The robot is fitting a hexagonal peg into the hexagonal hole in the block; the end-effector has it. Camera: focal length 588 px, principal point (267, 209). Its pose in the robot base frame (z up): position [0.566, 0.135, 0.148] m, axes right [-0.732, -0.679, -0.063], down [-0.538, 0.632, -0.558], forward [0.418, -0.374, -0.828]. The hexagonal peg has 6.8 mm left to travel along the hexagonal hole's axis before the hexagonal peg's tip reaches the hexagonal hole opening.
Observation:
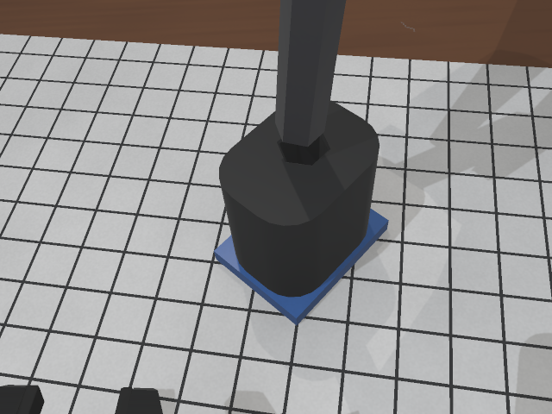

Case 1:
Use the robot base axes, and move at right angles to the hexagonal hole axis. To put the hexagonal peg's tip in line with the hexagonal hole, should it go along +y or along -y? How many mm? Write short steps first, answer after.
Move right ≈ 0.8 mm, along [-0.74, -0.67, 0.00]
Move to the far side ≈ 0.9 mm, along [0.67, -0.74, 0.00]
y: 0.8 × -0.67 + 0.9 × -0.74 = -1.2 mm
Answer: 1.2 mm -y

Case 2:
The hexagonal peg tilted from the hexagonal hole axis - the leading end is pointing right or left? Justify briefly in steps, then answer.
Leading end at (299, 128)
30 mm back along its center line: (311, 16)
If it were straight, that would be at (296, 7)
The difference has a component of 14.6 px right
At about 6.05 px/mm, that's 14.6 / 6.05 = 2.4 mm
Its rear end leans asin(2.4 / 30) = 5° that way, so its leading end points left
Answer: left

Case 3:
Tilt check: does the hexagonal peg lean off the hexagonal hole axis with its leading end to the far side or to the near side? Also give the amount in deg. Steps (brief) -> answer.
If it were straight, the hexagonal peg would be seen about 42° from end-on
It's seen about 38° from end-on
Its rear end leans 42 - 38 = 4° to the near side, so its leading end points to the far side
Answer: 4° to the far side

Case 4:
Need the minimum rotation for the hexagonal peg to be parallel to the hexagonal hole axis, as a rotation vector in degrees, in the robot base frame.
[0, 6, 0]

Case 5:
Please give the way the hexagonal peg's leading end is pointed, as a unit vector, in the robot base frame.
[0.11, 0.00, -0.99]

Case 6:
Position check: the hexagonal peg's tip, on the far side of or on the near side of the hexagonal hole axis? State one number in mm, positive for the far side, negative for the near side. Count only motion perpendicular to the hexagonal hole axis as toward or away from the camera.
-0.9

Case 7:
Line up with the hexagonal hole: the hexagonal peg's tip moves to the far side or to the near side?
far side

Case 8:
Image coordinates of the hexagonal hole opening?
(303, 145)

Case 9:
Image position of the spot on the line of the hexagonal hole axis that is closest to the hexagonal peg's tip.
(303, 124)

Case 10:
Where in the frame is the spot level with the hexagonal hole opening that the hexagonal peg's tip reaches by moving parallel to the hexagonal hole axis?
(300, 149)

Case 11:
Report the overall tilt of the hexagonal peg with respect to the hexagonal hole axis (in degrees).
6
